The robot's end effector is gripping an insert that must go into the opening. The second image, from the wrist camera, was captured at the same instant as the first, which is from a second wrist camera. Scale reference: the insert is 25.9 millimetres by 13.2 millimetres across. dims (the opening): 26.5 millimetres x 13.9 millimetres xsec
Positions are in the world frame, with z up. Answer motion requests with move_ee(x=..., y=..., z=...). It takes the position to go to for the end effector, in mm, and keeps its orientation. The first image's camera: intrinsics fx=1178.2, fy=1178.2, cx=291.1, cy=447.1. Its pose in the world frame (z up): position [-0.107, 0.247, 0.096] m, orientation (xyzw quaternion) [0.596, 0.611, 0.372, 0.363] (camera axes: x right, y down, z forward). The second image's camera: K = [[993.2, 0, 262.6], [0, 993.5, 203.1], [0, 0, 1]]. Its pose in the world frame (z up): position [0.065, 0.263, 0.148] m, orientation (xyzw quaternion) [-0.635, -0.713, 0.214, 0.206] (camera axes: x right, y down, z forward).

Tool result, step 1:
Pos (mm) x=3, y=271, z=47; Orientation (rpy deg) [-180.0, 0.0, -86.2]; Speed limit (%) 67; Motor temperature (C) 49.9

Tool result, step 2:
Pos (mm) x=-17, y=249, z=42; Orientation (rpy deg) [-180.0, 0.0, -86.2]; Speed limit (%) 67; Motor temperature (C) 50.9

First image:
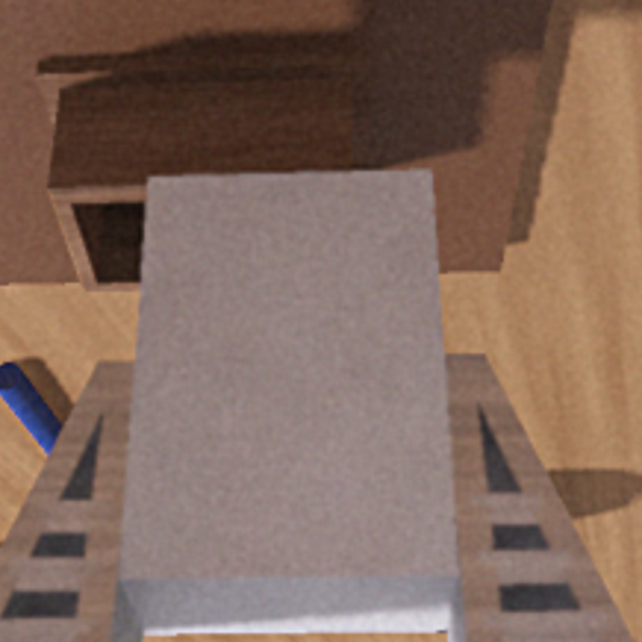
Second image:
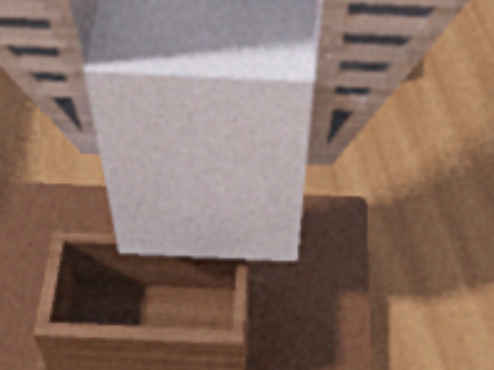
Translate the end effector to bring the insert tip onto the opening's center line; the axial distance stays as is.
move_ee(x=-7, y=240, z=42)

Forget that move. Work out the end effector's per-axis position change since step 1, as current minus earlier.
x=-20, y=-22, z=-5
